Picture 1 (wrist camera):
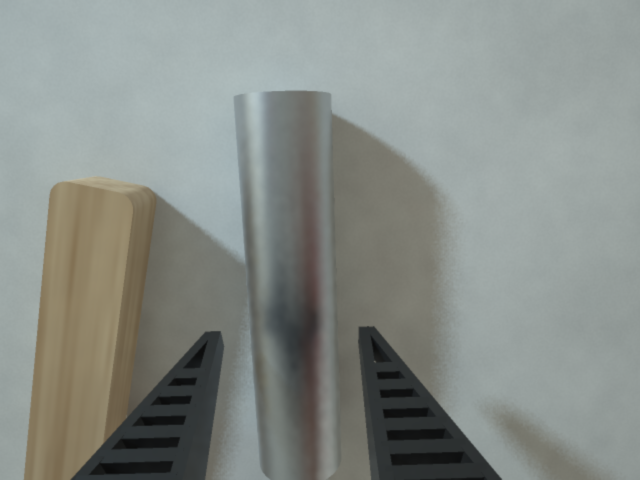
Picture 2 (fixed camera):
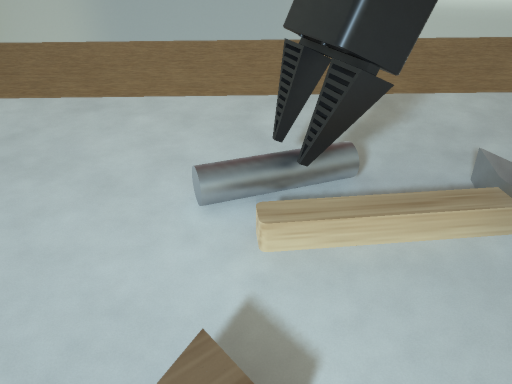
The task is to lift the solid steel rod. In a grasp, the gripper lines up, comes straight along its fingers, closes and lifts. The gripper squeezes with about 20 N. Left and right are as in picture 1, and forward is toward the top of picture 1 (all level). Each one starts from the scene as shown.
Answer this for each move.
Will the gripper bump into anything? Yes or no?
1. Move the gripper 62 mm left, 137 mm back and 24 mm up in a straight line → No
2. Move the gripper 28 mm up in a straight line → No
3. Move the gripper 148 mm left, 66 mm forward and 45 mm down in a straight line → Yes
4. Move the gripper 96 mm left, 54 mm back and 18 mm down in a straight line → Yes
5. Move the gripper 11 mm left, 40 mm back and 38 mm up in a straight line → No
